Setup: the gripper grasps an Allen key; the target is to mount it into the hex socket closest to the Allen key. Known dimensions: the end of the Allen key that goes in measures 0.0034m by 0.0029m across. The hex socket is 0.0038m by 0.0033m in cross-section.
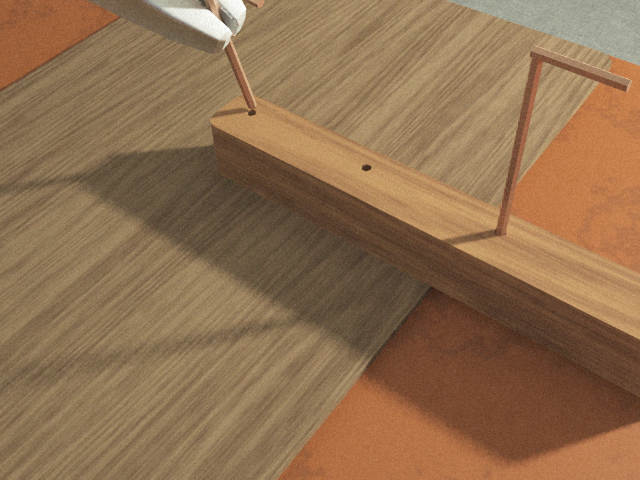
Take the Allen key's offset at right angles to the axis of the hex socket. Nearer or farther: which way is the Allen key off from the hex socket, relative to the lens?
Farther
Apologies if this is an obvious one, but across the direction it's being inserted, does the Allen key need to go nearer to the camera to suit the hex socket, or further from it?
nearer
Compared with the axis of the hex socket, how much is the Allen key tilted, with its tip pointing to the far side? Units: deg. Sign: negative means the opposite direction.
+17
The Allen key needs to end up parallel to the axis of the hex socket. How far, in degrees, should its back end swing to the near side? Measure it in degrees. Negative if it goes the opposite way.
-17
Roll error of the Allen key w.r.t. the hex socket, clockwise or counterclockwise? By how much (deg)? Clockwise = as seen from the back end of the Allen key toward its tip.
Unclear from this view: probably between 28° clockwise and 14° counterclockwise. A closer look or another angle would help.
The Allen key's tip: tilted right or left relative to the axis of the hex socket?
right
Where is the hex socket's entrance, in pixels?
[251, 112]
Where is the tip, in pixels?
[252, 106]
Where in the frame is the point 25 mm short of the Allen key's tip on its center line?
[235, 64]
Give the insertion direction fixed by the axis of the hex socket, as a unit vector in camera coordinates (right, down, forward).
[0.02, 0.69, 0.73]
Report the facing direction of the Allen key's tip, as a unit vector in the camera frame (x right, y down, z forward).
[0.17, 0.42, 0.89]
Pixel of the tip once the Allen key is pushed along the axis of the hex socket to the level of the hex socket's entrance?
[252, 108]
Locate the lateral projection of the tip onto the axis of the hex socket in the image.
[251, 109]
